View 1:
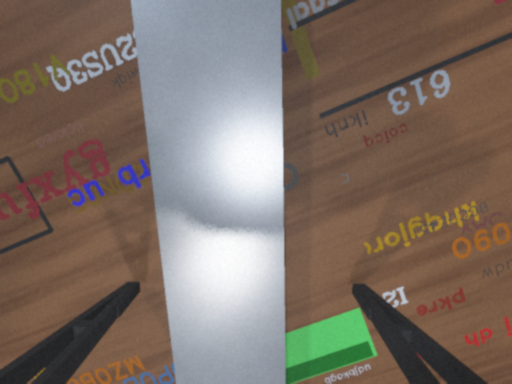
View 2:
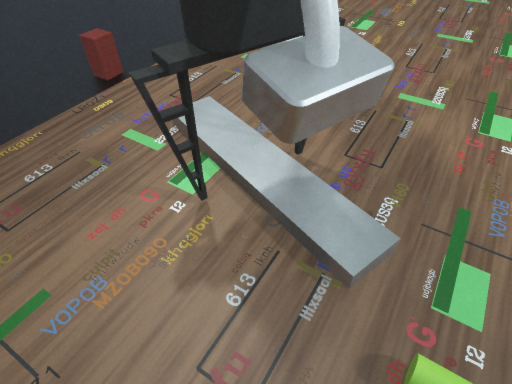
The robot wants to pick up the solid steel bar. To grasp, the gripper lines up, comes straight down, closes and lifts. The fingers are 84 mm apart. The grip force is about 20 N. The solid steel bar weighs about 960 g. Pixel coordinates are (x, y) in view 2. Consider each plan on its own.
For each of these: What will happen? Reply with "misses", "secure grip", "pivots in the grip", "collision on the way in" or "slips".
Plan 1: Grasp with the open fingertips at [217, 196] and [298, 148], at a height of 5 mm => secure grip
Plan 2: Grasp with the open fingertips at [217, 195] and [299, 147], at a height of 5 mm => secure grip
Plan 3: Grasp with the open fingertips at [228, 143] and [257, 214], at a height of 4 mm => collision on the way in
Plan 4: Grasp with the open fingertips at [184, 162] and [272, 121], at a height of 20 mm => misses
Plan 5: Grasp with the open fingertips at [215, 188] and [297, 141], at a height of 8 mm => secure grip
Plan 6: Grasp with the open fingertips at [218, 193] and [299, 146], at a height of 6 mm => secure grip
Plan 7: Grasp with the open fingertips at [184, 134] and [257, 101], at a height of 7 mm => pivots in the grip
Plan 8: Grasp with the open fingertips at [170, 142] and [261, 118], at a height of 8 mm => pivots in the grip
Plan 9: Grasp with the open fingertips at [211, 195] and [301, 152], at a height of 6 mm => secure grip
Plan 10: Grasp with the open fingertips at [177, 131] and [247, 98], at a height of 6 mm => pivots in the grip
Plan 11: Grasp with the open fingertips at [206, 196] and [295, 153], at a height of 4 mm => secure grip
